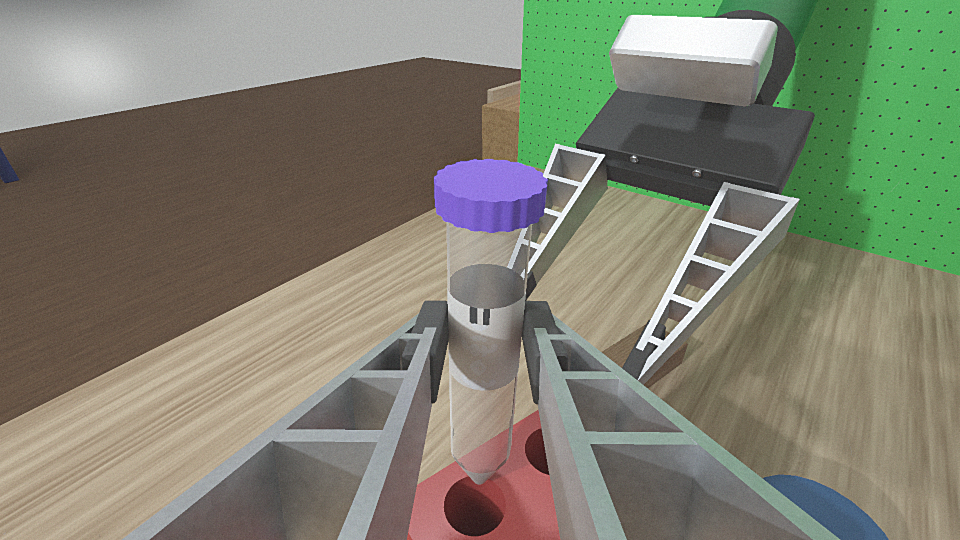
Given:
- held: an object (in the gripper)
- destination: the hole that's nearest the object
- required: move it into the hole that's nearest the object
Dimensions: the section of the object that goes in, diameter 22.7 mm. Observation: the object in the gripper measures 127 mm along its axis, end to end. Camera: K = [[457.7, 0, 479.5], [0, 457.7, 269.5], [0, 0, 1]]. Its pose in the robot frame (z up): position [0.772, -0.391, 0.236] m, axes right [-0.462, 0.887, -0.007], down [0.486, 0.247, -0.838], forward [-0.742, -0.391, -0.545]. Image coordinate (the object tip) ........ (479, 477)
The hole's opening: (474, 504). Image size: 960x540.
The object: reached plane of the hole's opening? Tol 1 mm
no
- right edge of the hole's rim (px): (505, 503)

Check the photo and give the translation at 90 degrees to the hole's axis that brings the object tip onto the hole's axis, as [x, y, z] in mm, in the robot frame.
[8.9, 2.5, 0.0]

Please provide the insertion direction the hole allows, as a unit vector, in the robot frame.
[0.00, 0.00, -1.00]
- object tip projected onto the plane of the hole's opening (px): (479, 482)

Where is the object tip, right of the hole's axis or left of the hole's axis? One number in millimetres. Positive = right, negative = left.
2

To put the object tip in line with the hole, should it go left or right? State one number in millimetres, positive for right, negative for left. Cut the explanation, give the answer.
-2

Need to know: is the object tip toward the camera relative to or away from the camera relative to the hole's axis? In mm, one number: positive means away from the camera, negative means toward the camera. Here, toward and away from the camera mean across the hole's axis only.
9

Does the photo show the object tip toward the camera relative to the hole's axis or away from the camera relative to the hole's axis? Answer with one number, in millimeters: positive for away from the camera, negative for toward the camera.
9
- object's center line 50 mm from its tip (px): (482, 391)

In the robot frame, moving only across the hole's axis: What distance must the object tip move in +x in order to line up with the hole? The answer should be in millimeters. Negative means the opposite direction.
9

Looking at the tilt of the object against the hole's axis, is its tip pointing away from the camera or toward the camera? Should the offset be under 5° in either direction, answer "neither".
neither
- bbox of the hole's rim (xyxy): [443, 475, 505, 536]
